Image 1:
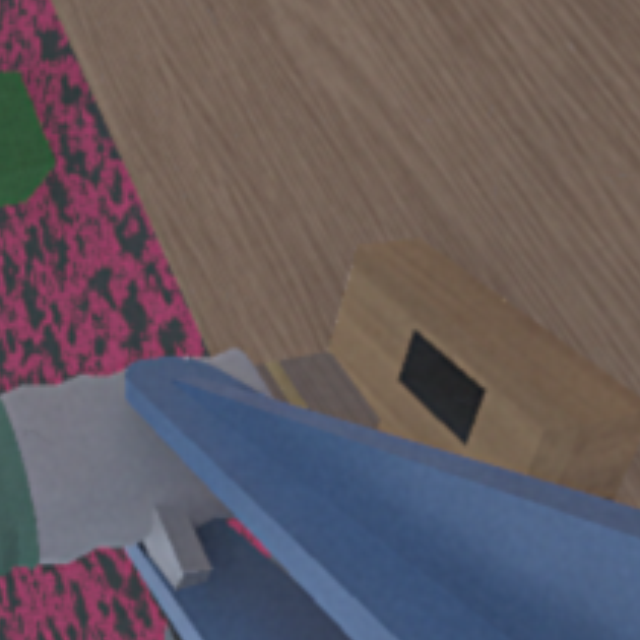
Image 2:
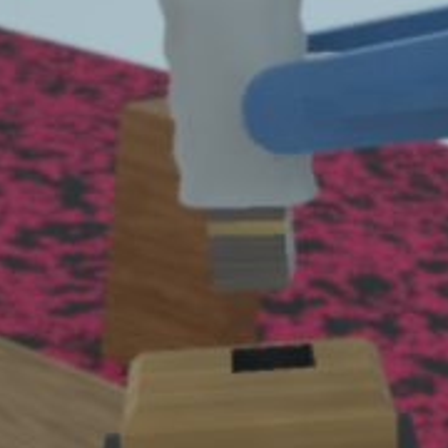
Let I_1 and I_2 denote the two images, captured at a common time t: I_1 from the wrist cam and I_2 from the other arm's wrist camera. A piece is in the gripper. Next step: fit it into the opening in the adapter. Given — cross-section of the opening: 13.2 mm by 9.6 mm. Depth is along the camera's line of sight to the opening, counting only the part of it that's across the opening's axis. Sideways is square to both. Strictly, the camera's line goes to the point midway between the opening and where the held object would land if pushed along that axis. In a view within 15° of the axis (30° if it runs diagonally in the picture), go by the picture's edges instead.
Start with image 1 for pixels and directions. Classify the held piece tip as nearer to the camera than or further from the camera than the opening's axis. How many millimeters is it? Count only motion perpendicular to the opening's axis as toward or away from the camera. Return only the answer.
further, 2.9 mm
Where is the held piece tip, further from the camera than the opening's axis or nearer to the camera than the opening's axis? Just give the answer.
further
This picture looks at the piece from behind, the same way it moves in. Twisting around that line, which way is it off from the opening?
Clockwise.
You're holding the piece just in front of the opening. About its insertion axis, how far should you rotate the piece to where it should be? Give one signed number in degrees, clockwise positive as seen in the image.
-11°
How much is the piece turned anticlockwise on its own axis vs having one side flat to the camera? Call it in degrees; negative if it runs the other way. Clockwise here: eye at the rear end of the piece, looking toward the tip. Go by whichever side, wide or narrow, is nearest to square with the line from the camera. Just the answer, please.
+31
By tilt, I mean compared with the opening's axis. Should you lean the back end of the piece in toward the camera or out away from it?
toward
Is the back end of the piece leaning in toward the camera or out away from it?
away
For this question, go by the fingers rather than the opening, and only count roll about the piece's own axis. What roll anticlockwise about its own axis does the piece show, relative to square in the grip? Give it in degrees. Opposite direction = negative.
-30
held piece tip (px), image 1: (346, 403)
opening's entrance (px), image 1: (439, 385)
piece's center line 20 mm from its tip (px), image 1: (221, 430)
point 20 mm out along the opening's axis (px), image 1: (325, 407)
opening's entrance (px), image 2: (272, 357)
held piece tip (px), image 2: (255, 280)
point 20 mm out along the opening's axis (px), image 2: (265, 239)
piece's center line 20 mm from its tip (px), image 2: (244, 156)
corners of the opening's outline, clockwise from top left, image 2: (231, 349), (311, 343), (316, 367), (231, 373)
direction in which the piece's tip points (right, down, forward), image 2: [0.06, 0.92, 0.38]
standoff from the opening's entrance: 14.2 mm
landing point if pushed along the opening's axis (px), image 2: (261, 364)
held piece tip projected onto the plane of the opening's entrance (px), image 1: (424, 388)
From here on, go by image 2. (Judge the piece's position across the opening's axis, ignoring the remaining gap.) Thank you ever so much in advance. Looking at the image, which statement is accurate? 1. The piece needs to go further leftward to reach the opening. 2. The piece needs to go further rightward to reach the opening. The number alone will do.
2
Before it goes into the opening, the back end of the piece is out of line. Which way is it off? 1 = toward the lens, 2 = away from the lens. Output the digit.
1
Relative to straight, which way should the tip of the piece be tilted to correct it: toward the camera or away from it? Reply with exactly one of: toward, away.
toward
